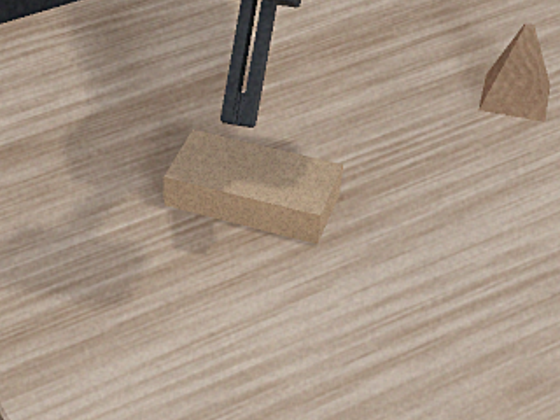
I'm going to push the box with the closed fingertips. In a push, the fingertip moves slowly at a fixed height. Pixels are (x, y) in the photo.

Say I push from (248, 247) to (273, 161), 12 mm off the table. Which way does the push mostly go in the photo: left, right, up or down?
up

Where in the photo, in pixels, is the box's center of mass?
(253, 185)

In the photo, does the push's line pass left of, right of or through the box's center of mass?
Right of it

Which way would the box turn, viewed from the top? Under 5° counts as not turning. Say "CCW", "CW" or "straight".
CCW
